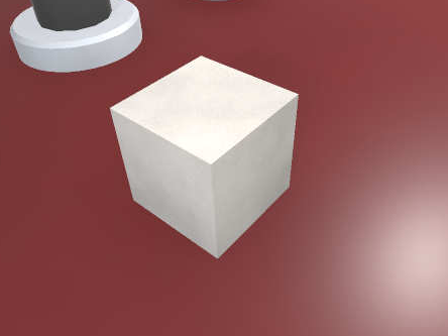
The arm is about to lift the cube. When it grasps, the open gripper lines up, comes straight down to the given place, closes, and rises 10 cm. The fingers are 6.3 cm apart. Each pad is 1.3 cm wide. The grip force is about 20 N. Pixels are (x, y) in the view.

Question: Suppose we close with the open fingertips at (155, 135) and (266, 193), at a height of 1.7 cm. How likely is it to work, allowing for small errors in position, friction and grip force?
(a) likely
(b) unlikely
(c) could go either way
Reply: a
